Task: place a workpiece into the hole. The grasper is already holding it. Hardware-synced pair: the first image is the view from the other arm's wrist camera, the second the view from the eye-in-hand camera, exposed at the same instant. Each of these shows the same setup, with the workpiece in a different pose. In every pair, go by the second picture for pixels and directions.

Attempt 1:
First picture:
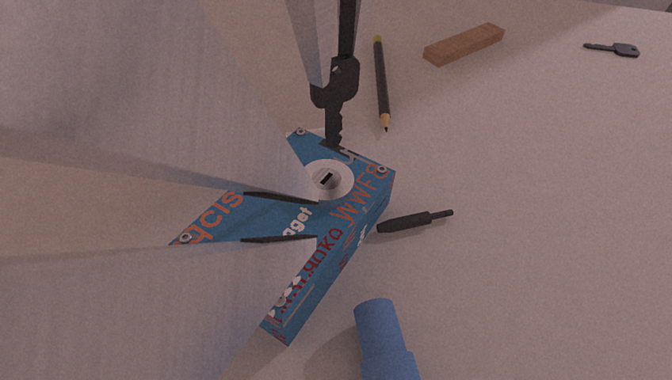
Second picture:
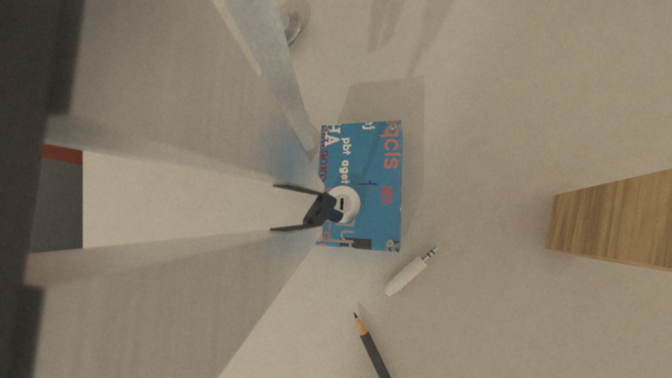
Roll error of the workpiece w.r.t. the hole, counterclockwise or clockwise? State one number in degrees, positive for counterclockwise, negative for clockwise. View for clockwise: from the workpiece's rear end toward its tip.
-31
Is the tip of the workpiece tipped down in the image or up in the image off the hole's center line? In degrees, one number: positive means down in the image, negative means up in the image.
3
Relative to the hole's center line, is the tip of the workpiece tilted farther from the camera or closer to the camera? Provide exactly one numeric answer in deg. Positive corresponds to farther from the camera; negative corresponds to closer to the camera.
-2
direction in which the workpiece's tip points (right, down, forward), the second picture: [0.31, 0.21, 0.93]

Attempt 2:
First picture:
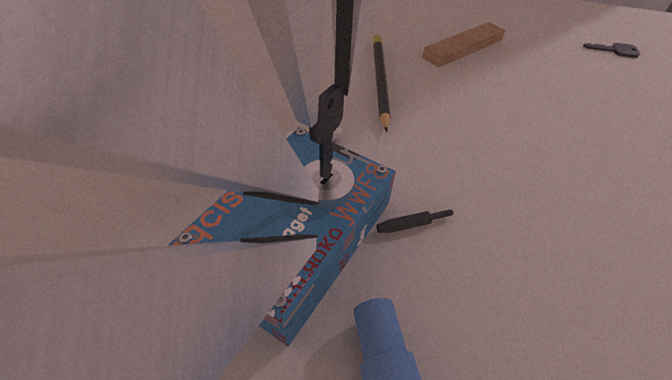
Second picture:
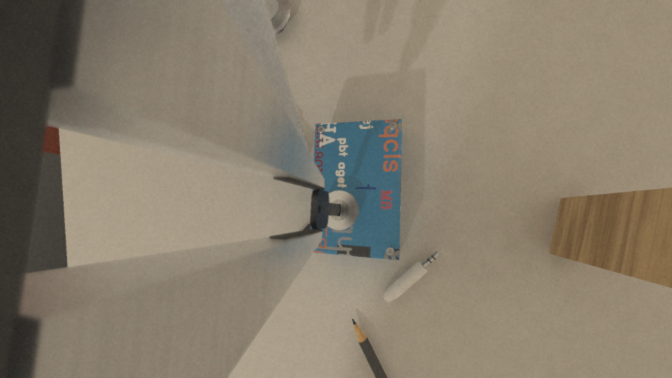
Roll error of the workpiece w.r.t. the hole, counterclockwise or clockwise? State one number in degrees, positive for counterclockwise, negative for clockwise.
0
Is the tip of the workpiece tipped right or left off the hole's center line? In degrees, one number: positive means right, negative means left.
0
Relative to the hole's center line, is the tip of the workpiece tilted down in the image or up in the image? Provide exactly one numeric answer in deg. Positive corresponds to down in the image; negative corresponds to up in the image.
0
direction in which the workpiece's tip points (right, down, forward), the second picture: [0.27, 0.09, 0.96]

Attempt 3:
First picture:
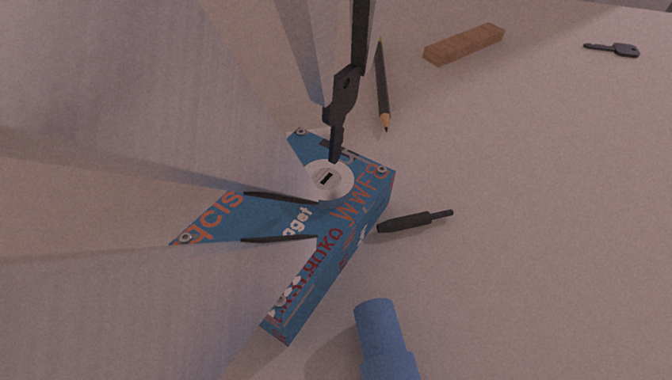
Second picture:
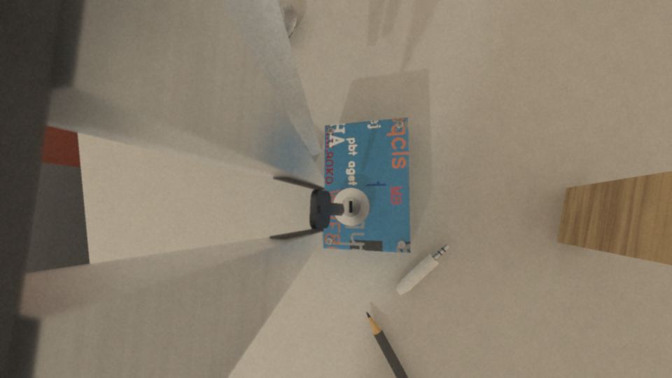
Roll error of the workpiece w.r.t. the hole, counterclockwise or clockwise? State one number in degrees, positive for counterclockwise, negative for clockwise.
-2
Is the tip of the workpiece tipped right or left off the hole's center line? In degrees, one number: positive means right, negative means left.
3
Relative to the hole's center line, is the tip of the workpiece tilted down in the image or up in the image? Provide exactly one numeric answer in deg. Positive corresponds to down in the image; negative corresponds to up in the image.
0
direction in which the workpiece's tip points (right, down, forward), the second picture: [0.34, 0.09, 0.94]
